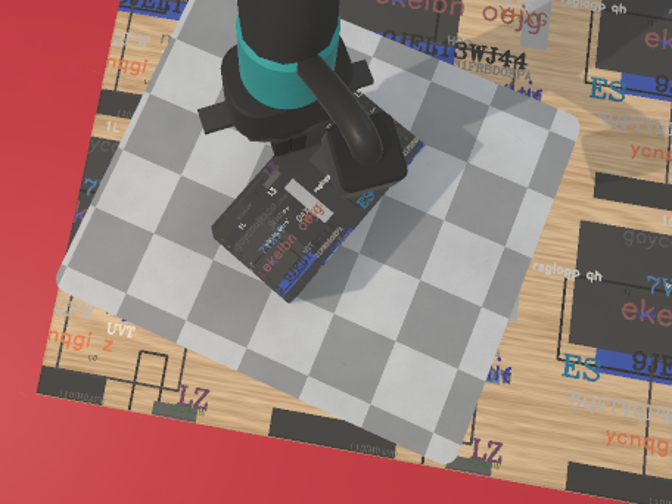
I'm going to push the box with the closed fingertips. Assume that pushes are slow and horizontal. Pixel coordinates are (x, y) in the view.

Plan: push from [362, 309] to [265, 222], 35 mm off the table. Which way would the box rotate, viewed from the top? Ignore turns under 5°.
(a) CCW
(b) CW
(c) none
b
